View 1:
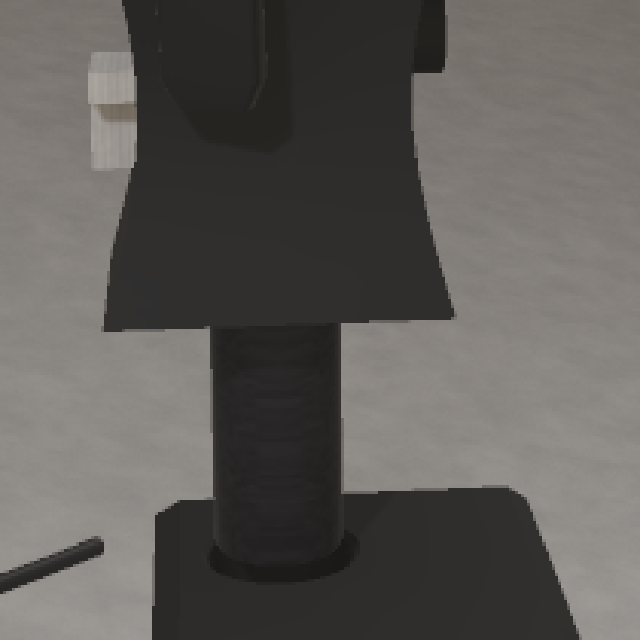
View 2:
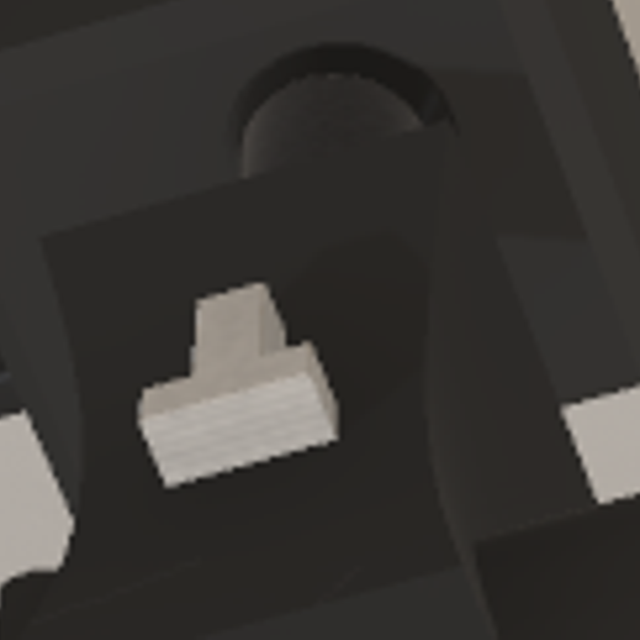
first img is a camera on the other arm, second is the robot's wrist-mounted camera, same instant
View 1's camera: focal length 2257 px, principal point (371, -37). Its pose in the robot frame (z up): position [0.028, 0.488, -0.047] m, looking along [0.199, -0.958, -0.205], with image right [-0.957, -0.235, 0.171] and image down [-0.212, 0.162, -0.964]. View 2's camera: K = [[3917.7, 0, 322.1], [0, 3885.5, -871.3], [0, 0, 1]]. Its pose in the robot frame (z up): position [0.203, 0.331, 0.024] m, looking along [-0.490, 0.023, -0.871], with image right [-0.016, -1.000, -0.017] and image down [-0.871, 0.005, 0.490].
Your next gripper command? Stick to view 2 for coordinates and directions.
It's lined up and straight, so slide it straight in.
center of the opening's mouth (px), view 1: (280, 549)
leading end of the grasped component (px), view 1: (279, 540)
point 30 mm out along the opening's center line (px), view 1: (273, 160)
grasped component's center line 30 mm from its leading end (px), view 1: (272, 149)
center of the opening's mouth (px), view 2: (341, 141)
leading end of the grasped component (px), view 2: (335, 151)
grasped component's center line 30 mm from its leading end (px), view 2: (327, 535)
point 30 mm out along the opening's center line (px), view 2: (333, 522)
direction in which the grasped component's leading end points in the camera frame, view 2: [0.01, -0.32, 0.95]
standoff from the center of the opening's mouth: 0.9 mm
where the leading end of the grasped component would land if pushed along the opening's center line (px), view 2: (335, 142)
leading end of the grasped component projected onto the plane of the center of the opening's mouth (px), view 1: (279, 551)
